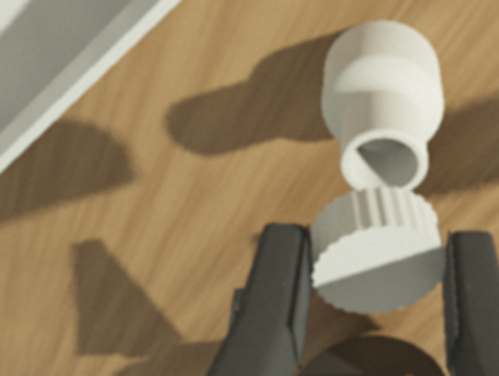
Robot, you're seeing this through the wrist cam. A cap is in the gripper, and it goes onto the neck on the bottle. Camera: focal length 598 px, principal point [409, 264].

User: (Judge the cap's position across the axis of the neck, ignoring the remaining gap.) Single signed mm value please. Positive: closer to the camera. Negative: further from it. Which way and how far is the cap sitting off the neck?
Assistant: 2

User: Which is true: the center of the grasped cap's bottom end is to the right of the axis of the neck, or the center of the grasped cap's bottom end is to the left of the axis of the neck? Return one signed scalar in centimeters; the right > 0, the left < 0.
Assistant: -0.3

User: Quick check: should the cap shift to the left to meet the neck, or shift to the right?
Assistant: It should shift to the right.

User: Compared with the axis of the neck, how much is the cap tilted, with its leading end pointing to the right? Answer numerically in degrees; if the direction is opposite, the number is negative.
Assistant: -7.2

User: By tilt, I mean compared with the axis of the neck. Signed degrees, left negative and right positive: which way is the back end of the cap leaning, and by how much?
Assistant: +7.2°

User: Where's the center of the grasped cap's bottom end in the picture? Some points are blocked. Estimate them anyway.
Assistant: [374, 234]

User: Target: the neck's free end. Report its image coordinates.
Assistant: [383, 166]

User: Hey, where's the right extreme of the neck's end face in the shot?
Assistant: [425, 165]

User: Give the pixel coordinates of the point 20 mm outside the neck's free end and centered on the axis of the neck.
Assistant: [384, 219]

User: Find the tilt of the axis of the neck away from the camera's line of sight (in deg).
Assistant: 40.3

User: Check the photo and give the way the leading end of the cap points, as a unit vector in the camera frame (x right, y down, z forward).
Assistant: [-0.16, -0.76, 0.63]

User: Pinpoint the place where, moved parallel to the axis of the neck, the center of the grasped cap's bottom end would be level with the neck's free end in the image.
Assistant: [374, 159]

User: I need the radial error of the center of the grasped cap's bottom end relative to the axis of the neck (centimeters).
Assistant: 0.3
